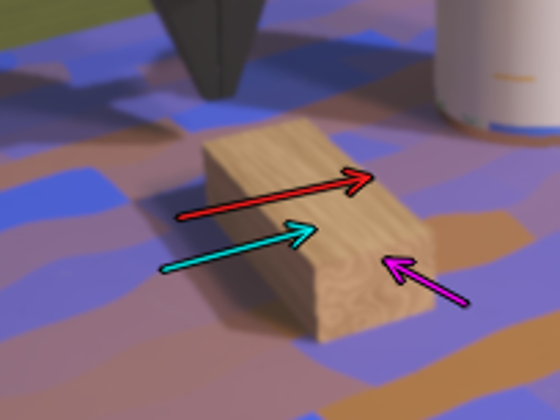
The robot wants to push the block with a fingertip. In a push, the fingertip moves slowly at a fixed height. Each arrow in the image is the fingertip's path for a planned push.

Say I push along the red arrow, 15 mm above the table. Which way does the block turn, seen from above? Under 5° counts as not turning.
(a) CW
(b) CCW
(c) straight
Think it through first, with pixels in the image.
The push goes from [179, 217] to [368, 177].
In the image, it goes mostly right.
The center of mass is at [311, 221]. Projected to the push's height, it's at [311, 213].
The push's line passes above the center of mass.
Pushing right, above the center of mass, turns it clockwise.
Answer: a
